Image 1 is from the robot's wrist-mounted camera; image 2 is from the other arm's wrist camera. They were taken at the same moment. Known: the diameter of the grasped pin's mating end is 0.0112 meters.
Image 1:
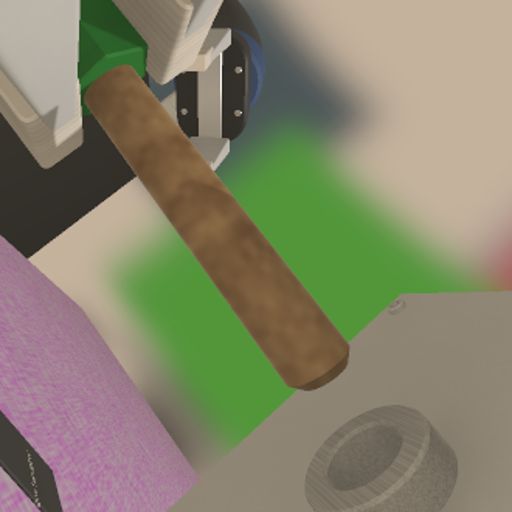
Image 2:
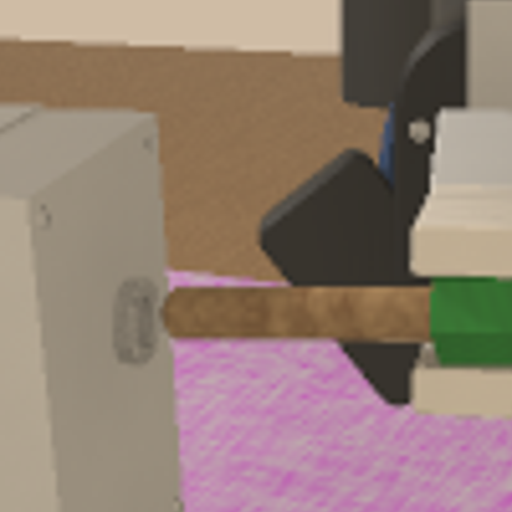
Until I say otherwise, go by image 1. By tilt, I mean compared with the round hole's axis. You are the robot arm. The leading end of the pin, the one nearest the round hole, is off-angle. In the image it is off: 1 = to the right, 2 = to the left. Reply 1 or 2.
2
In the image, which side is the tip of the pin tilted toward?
Left
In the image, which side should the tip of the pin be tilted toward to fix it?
Right
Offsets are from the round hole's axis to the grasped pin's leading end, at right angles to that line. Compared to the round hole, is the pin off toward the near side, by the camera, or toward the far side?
Toward the far side, 6.5 mm.
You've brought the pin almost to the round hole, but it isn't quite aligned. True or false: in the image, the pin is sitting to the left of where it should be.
False
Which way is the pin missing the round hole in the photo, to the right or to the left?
It's missing it to the right.
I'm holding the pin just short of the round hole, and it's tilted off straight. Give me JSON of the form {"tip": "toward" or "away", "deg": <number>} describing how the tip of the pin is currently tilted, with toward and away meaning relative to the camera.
{"tip": "toward", "deg": 4}
